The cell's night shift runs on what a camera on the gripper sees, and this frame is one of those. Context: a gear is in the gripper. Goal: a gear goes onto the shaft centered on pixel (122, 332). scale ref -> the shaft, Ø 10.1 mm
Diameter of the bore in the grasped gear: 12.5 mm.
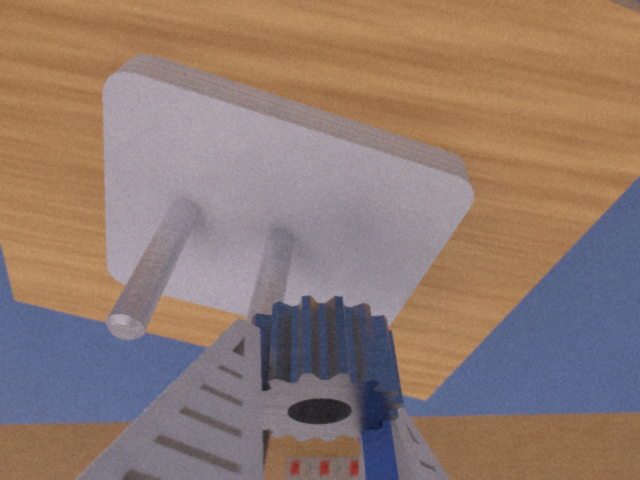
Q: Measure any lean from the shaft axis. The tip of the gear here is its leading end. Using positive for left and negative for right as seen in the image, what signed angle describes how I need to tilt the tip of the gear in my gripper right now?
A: -7°
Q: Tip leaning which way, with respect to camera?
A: Toward the camera.
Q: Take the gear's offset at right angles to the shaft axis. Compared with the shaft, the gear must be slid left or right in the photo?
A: Left
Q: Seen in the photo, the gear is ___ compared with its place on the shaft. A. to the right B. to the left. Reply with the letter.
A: A
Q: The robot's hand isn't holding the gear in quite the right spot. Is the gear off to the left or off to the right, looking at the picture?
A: It's off to the right.
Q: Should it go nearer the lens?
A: No
